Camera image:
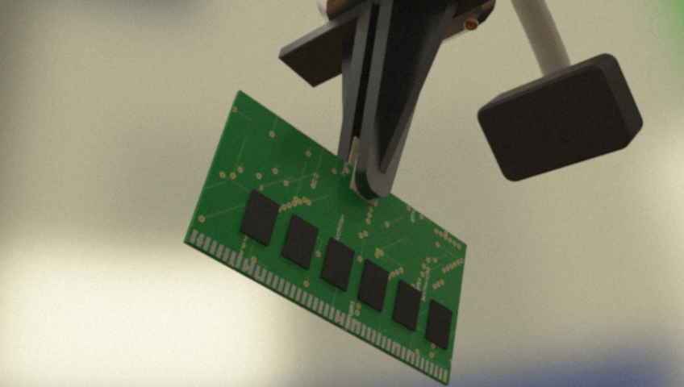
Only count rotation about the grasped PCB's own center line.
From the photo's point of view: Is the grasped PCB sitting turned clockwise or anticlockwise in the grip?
Anticlockwise
